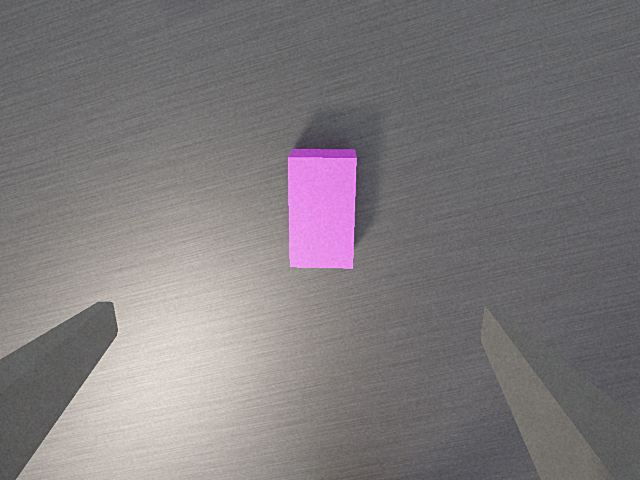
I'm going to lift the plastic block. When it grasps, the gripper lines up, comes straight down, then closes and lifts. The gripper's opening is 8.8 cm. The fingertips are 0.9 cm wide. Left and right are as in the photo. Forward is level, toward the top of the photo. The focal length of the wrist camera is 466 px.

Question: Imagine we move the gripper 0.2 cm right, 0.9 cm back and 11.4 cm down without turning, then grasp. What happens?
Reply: It's held firmly, and lifts cleanly.

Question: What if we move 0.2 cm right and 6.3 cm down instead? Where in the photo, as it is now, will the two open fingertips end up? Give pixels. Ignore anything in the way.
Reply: (199, 230) and (439, 233)

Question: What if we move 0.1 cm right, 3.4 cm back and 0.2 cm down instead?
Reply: (141, 423) and (468, 431)

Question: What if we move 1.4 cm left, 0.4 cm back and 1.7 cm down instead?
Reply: (94, 296) and (409, 300)
